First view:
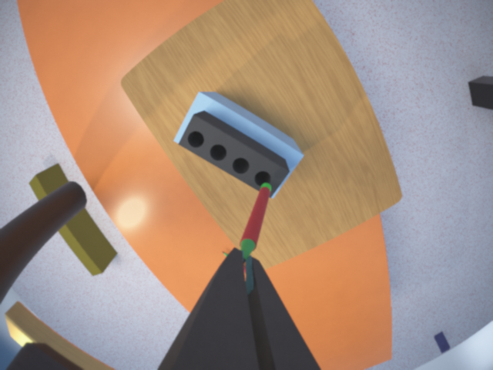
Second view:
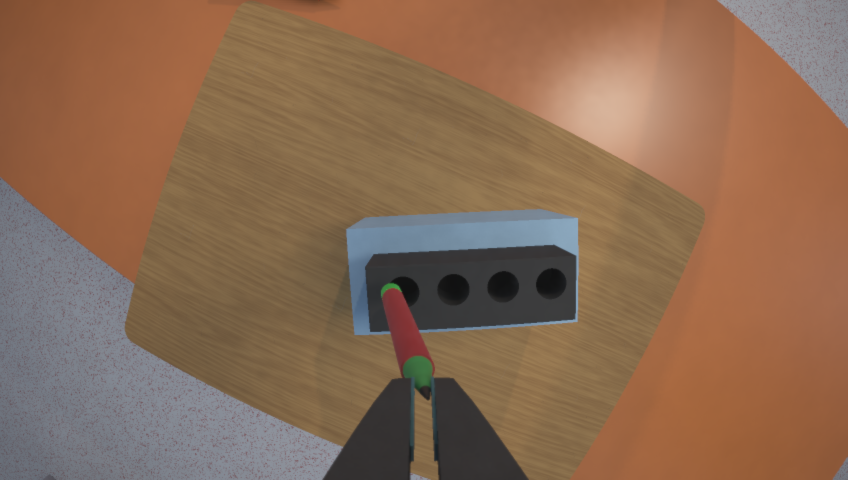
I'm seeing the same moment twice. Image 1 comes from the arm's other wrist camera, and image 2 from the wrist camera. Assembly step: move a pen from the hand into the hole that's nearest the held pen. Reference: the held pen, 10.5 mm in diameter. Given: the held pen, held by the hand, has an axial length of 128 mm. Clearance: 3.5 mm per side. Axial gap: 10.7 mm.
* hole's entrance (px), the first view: (262, 178)
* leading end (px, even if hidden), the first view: (266, 187)
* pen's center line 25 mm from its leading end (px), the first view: (263, 196)
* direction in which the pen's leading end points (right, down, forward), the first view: [0.18, -0.32, 0.93]
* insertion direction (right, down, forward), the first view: [0.06, -0.39, 0.92]
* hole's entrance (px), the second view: (403, 292)
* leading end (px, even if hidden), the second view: (390, 292)
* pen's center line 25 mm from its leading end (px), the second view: (394, 304)
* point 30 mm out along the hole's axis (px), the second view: (400, 306)
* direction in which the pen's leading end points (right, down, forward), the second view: [-0.15, -0.11, 0.98]
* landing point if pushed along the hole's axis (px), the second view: (392, 288)
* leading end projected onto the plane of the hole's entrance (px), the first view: (266, 183)

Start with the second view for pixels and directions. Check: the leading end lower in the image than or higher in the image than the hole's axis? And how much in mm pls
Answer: 2.3 mm higher

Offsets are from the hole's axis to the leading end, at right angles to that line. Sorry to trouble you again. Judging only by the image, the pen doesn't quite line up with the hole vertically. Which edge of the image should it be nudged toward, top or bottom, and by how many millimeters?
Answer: Bottom, 2.3 mm

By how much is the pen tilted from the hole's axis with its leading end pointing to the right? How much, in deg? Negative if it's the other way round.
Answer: -8

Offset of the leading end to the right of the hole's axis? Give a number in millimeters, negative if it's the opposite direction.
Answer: -5.9
